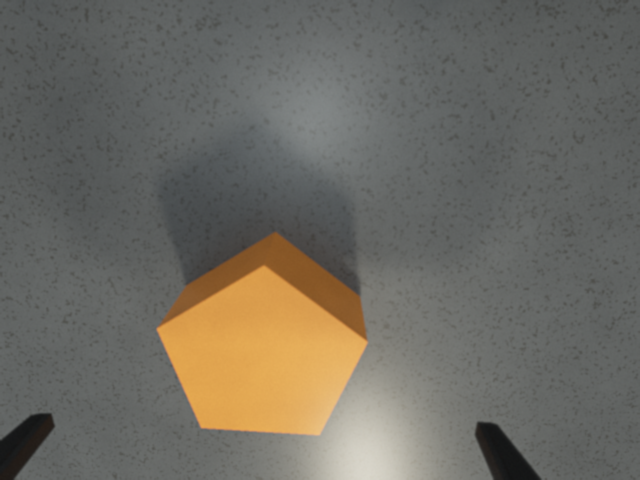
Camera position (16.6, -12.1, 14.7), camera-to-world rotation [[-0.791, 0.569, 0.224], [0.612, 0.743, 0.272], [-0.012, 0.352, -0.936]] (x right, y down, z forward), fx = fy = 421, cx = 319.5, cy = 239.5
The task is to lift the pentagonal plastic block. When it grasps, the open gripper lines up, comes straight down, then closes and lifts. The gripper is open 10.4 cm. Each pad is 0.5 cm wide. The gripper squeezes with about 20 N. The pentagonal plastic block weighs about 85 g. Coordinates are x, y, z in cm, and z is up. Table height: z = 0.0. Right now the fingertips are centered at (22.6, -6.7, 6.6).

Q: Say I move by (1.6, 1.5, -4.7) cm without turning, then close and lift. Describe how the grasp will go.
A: It's held firmly, and lifts cleanly.
